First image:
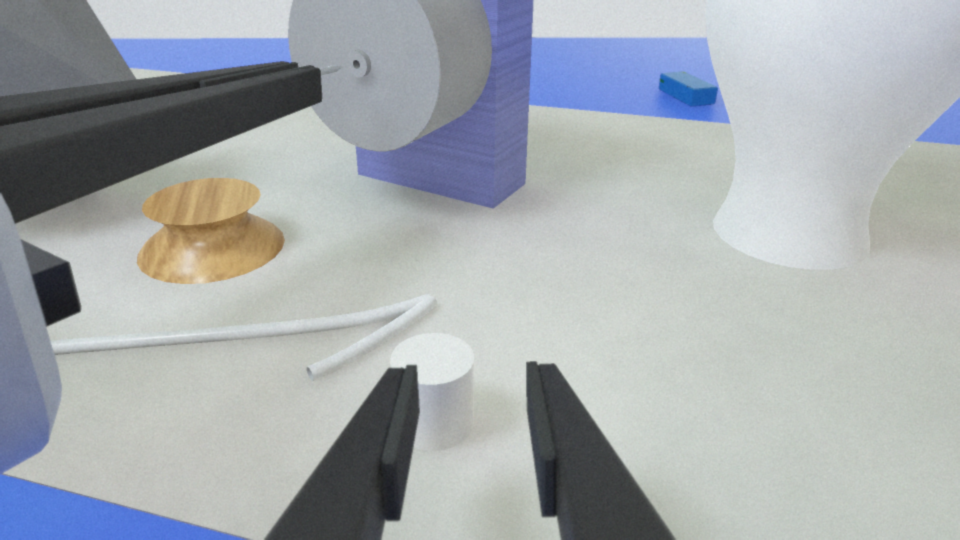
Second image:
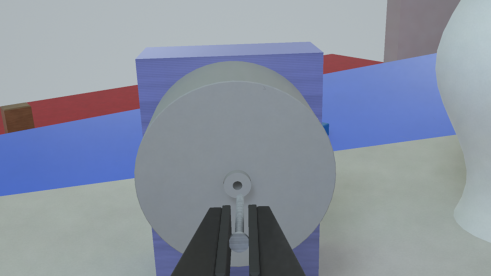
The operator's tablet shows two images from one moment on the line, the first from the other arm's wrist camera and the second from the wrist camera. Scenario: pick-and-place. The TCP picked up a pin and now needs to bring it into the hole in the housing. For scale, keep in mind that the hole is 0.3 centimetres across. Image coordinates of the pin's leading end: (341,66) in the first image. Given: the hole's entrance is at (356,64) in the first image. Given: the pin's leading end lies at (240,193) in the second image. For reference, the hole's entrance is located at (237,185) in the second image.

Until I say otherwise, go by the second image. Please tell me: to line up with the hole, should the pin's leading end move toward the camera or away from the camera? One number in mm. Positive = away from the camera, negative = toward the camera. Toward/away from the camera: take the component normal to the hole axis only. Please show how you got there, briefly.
The second image: tip at (240,193), hole at (237,185)
The first image: tip at (341,66), hole at (356,64)
Let g be the gap along the axis, d the offset away from the second image's camera, and s the offset to the right in the second image
s ≈ 0.7 mm
In the second image it looks 2.4 mm out along the axis: 0.41 g + 0.91 d = 2.4
In the first image it looks 4.7 mm out along the axis: 0.66 g + 0.24 d - 0.71 s = 4.7
Solving: g = 8.3 mm, d = -1.1 mm
Final answer: 1.1
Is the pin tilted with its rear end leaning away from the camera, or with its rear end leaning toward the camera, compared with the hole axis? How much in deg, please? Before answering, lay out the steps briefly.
If it were straight, the pin would be seen about 25° from end-on
It's seen about 22° from end-on
Its rear end leans 25 - 22 = 3° toward the camera, so its tip points away from the camera
Final answer: toward, 3°
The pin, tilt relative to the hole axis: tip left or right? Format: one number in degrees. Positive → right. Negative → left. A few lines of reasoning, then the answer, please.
Tip at (240,193)
30 mm back along its center line: (239,240)
If it were straight, that would be at (245,246)
The difference has a component of 5.7 px left
At about 4.2 px/mm, that's 5.7 / 4.2 = 1.4 mm
Its rear end leans asin(1.4 / 30) = 3° that way, so its tip points right
Final answer: 3
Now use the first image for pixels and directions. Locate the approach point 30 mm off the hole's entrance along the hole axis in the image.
(293,86)
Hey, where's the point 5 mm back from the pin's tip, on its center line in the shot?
(331,69)
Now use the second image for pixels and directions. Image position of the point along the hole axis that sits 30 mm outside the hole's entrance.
(241,233)
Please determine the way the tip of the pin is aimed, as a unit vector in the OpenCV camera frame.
[0.00, -0.27, 0.96]
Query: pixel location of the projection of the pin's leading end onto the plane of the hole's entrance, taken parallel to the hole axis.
(239,182)
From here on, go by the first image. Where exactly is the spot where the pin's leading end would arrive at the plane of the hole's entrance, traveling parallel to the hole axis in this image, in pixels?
(357,61)
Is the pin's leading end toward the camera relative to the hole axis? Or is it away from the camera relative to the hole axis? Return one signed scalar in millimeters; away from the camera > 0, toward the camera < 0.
-1.0
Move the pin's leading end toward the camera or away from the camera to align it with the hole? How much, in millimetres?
away, 1.0 mm
